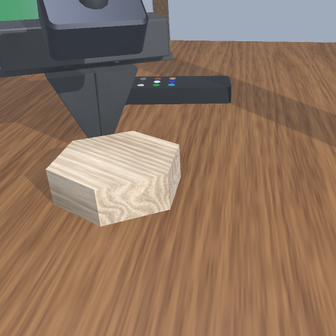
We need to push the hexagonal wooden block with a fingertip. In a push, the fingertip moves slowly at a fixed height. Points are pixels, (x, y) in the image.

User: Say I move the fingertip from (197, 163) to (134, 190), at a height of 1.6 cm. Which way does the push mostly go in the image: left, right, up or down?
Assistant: left

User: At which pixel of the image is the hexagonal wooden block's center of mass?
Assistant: (118, 173)

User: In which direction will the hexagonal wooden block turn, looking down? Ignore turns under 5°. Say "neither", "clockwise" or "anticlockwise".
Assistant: clockwise
